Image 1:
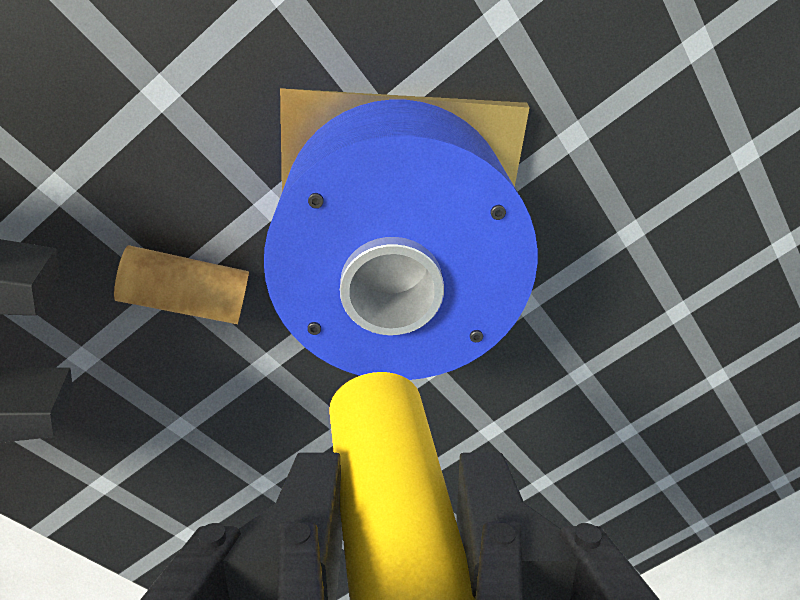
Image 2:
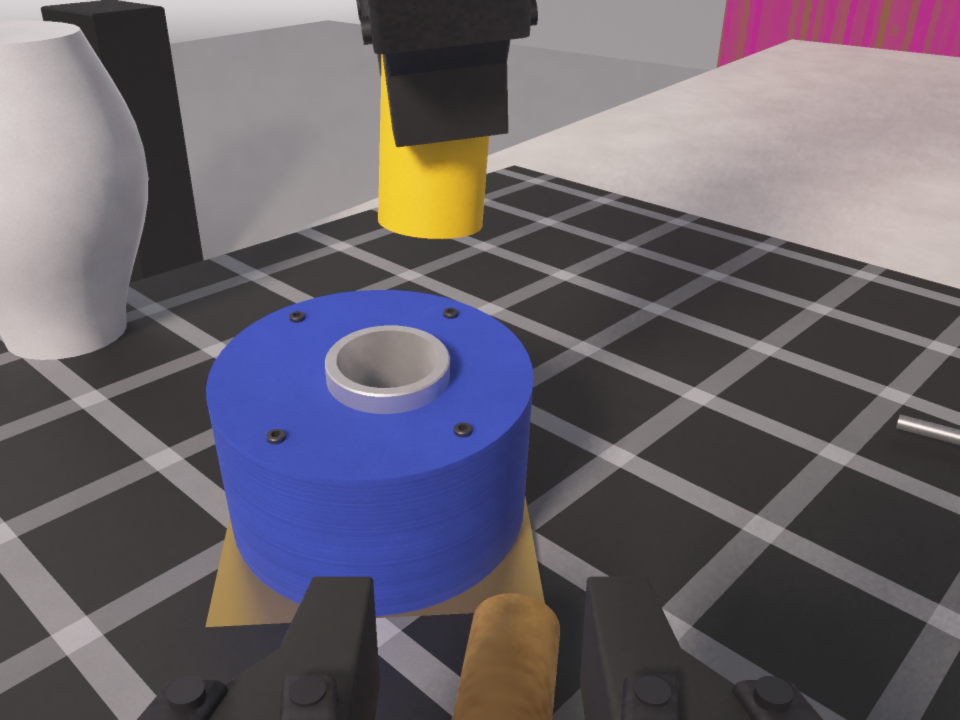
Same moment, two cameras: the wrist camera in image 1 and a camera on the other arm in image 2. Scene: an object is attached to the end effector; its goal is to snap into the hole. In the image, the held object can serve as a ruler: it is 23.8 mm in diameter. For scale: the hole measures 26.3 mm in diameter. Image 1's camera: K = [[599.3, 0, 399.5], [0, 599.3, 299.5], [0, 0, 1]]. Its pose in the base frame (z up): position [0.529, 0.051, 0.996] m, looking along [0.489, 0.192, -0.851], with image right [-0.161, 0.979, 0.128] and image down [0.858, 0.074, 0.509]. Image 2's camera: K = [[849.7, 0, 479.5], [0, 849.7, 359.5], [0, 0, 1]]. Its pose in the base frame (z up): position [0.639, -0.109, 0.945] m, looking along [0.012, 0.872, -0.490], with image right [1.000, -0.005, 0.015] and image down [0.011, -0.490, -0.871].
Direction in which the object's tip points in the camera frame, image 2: [-0.07, 0.89, 0.44]
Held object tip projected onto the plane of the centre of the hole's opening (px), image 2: (432, 366)
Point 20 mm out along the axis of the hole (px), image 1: (394, 328)
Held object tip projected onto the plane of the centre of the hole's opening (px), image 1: (375, 322)
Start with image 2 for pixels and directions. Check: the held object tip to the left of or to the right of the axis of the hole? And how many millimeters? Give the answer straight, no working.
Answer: 11.3 mm right
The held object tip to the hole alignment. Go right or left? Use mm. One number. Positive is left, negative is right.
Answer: 11.3
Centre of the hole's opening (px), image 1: (392, 292)
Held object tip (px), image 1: (375, 407)
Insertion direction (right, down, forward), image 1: [-0.04, -0.51, 0.86]
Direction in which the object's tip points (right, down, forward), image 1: [-0.17, -0.56, 0.81]
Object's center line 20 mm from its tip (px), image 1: (387, 467)
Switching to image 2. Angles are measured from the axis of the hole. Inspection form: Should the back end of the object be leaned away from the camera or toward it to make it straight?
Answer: The back end should be leaned 8° toward the camera.
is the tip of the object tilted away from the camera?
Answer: no
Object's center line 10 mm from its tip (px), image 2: (432, 178)
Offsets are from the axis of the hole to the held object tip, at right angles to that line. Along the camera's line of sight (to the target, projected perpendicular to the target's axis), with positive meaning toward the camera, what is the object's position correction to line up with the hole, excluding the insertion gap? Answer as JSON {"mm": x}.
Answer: {"mm": -4.5}
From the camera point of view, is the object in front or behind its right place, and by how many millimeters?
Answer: In front, 4.5 mm
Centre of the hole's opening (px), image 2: (387, 357)
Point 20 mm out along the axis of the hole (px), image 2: (384, 290)
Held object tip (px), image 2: (430, 222)
